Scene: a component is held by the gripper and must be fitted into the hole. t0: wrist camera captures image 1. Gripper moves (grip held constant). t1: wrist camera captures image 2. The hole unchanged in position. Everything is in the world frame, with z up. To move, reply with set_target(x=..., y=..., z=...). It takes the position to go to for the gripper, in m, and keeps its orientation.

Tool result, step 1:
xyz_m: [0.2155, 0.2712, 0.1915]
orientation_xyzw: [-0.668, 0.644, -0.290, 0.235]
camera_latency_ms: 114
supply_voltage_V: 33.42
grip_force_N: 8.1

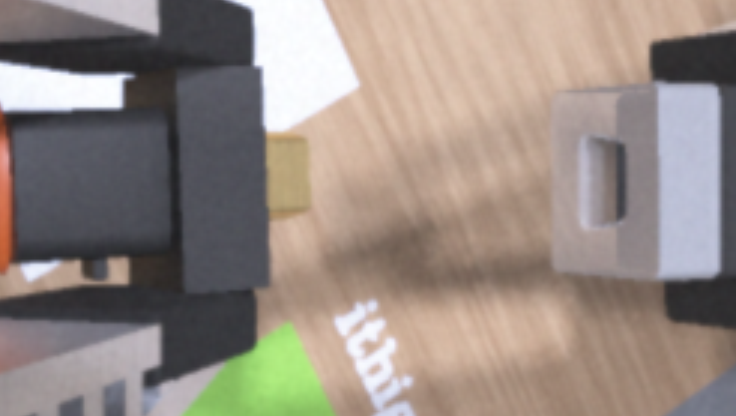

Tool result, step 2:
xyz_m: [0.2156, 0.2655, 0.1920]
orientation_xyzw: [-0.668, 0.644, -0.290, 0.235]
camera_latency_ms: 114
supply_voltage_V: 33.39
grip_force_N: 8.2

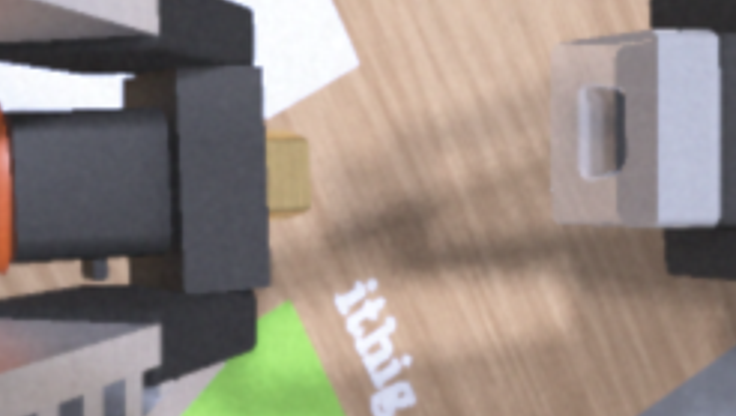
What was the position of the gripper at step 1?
[0.2155, 0.2712, 0.1915]
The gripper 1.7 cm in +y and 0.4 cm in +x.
set_target(x=0.2196, y=0.2825, z=0.1920)
